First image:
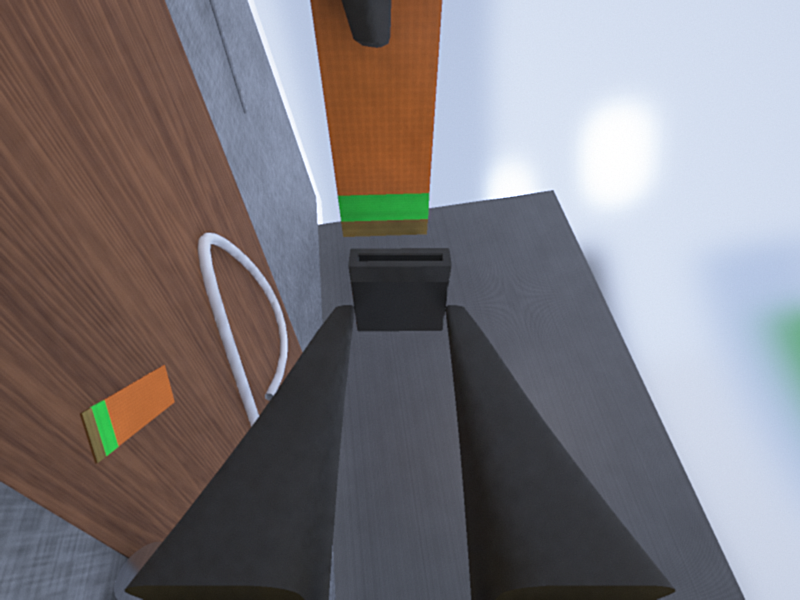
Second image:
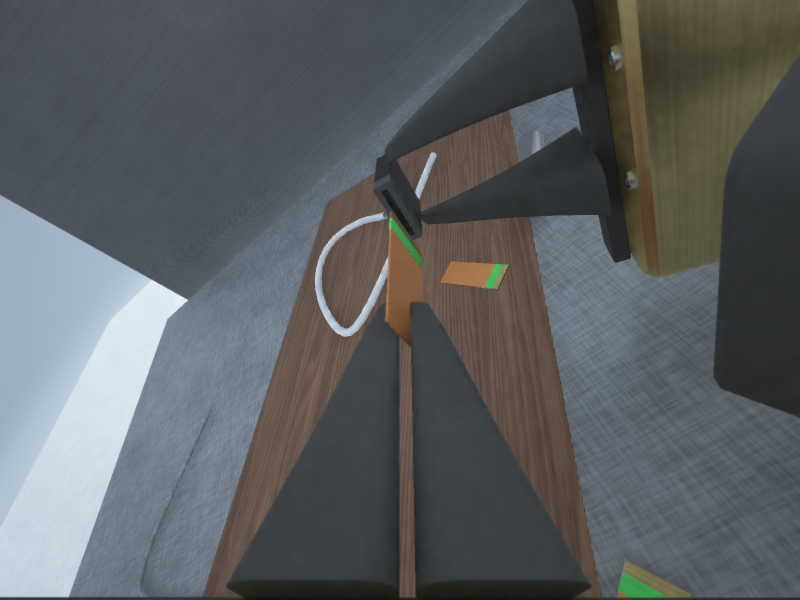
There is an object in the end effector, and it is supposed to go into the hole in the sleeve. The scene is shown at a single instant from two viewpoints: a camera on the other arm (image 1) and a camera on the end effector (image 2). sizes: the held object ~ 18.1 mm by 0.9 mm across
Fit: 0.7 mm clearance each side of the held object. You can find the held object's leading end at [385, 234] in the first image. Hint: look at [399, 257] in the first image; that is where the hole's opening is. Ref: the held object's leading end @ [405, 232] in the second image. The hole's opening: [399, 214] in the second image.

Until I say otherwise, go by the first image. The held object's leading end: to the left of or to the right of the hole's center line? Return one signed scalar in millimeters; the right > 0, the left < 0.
-3.2
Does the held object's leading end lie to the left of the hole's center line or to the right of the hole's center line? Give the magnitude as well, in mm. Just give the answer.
Left, 3.2 mm
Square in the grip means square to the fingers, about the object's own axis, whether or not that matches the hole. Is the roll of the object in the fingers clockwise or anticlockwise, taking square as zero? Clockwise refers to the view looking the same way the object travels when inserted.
Anticlockwise
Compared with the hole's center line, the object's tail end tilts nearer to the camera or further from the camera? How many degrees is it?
0°
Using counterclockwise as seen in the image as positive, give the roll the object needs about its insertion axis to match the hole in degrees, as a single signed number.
-3
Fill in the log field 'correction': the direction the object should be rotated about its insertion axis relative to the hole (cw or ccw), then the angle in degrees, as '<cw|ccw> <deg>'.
cw 3
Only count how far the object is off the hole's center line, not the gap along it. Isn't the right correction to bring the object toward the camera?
No
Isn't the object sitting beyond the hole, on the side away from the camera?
No
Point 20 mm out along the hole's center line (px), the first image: [400, 178]
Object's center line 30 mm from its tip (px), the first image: [379, 80]
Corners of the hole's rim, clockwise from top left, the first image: [358, 254], [441, 253], [442, 260], [357, 260]
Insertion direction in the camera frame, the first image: [0.00, 0.67, 0.74]
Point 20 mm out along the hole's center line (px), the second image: [398, 249]
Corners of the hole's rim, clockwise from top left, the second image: [381, 192], [387, 189], [415, 234], [409, 236]
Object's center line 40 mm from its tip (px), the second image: [407, 321]
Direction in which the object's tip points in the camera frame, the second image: [0.00, -0.69, 0.72]
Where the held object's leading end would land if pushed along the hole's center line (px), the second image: [405, 220]
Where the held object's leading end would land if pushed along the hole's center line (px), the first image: [386, 259]
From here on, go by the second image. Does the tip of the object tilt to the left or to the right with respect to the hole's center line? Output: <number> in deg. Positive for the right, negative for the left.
0
